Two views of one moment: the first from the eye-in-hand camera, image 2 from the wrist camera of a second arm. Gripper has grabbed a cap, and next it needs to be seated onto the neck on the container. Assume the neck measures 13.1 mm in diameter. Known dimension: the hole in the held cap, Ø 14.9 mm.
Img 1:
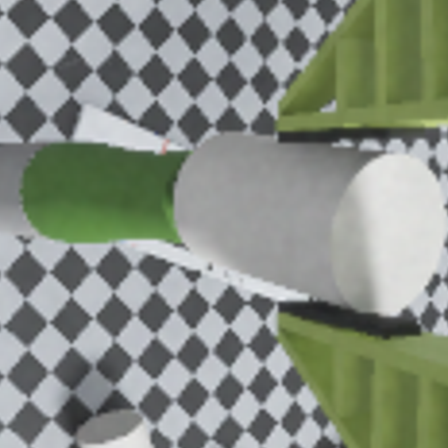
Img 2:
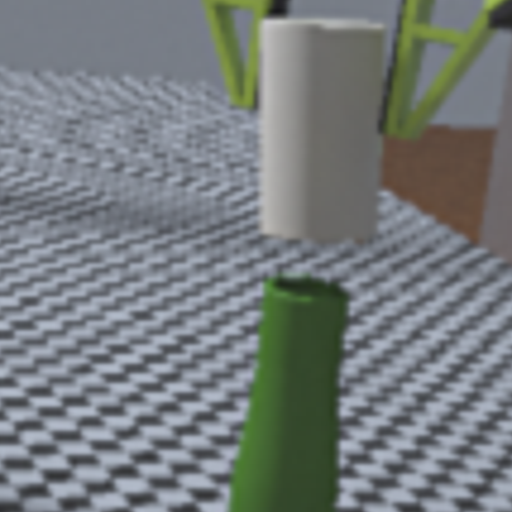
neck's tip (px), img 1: (203, 198)
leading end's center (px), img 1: (228, 198)
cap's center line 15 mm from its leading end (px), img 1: (303, 215)
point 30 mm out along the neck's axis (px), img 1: (360, 205)
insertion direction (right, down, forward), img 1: [-0.59, 0.00, 0.81]
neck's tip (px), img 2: (307, 287)
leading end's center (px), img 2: (319, 232)
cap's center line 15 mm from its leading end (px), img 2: (321, 128)
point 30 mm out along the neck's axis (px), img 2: (330, 81)
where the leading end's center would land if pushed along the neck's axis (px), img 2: (313, 284)
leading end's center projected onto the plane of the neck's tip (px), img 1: (192, 196)
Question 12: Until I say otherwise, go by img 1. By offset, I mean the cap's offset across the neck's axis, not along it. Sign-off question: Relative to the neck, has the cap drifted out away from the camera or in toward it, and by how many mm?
In toward the camera, 2 mm
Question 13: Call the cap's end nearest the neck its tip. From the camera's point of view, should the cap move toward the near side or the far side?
Toward the far side.
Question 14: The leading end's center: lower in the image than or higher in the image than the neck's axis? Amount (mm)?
0 mm
